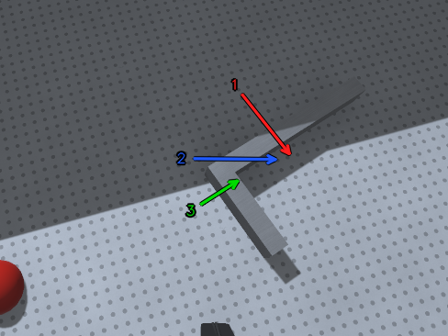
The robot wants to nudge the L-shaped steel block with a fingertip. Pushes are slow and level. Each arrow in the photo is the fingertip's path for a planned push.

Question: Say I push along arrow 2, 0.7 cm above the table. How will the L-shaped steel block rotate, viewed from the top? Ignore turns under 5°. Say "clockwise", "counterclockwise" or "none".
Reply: counterclockwise
